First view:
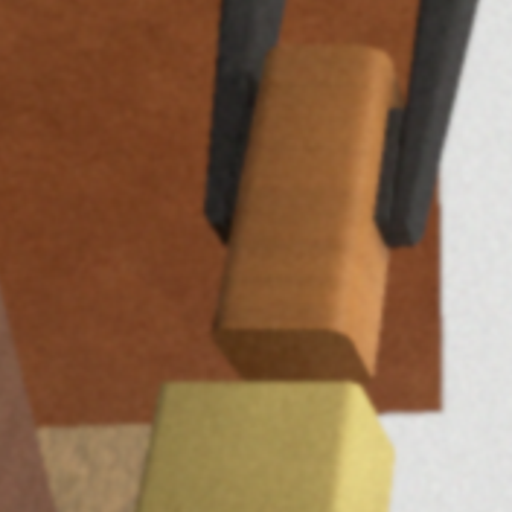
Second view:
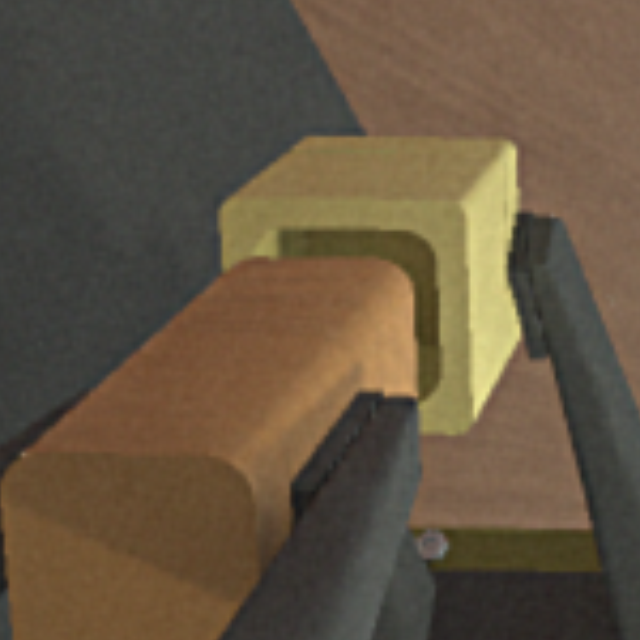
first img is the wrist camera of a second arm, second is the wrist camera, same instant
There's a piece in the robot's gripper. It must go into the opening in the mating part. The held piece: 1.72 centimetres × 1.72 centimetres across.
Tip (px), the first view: [294, 358]
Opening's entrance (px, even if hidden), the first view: [285, 421]
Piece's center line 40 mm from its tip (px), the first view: [335, 102]
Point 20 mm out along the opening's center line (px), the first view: [308, 278]
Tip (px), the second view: [320, 349]
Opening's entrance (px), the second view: [347, 317]
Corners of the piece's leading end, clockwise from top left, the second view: [220, 256], [411, 259], [418, 440], [231, 436]
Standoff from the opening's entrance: 8 mm
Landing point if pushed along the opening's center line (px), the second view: [346, 317]
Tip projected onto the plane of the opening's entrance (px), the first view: [284, 420]
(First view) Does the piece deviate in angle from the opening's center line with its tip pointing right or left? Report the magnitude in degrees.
0.0 degrees
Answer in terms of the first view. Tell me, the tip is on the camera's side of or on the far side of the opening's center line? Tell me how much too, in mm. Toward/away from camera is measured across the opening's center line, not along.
0 mm
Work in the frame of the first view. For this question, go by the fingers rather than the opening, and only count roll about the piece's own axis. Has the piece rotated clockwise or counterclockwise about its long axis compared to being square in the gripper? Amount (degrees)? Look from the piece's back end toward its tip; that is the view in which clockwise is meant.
0.0 degrees
